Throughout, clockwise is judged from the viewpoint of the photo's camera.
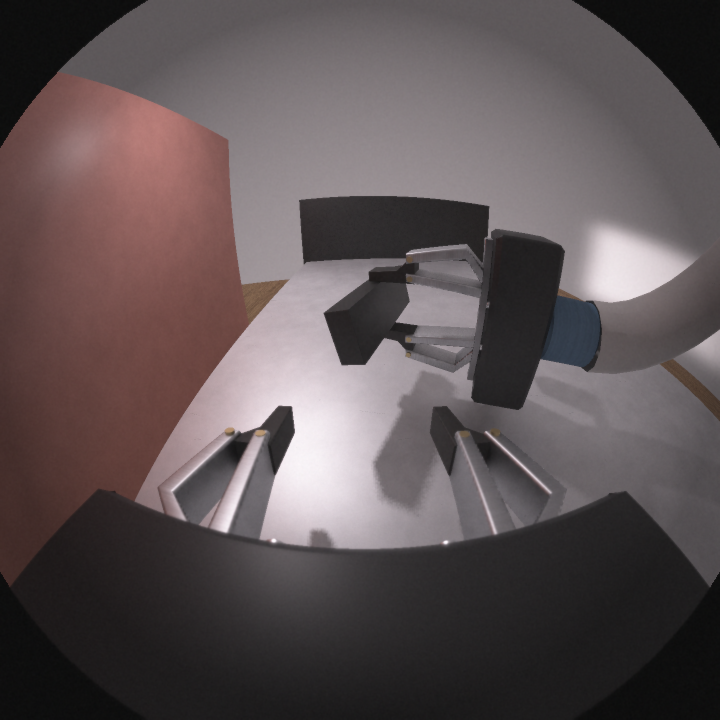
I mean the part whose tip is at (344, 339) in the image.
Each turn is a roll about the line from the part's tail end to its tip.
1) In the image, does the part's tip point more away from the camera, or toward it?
Toward
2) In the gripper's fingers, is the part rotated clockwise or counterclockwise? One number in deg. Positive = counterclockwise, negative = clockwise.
12.4
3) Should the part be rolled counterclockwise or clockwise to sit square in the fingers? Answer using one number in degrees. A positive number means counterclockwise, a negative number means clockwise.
-12.4
